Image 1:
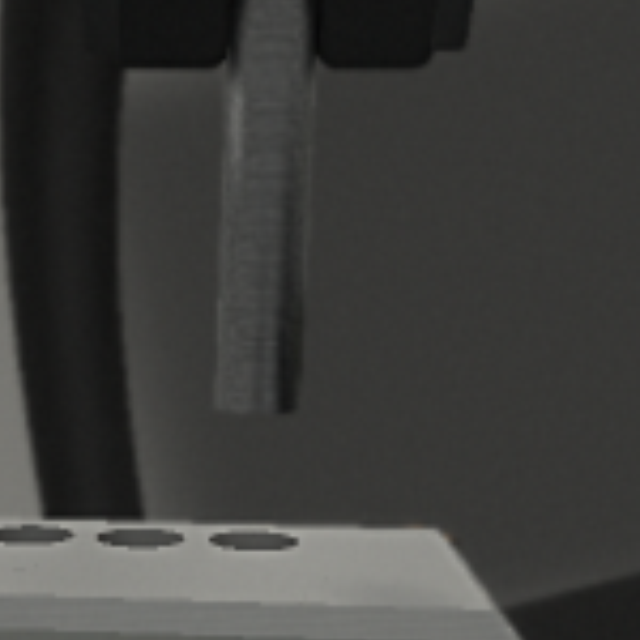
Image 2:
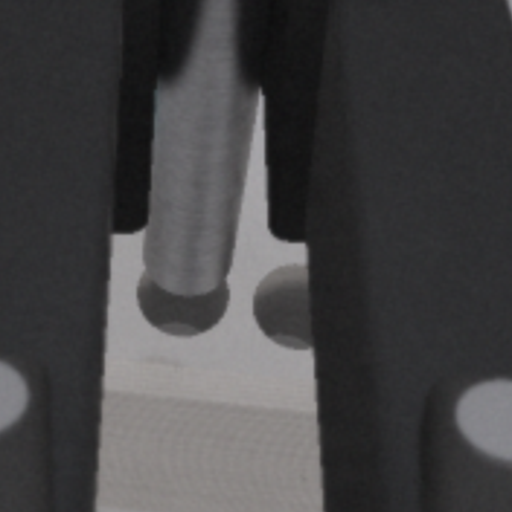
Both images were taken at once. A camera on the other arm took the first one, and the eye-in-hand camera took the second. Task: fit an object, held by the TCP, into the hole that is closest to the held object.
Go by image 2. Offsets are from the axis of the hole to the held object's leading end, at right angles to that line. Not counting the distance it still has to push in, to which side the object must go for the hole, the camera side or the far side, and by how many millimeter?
To the far side, 1.4 mm.
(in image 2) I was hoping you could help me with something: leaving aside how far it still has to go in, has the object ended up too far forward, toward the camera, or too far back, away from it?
forward
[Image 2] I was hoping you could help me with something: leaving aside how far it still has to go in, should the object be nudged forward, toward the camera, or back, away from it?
back
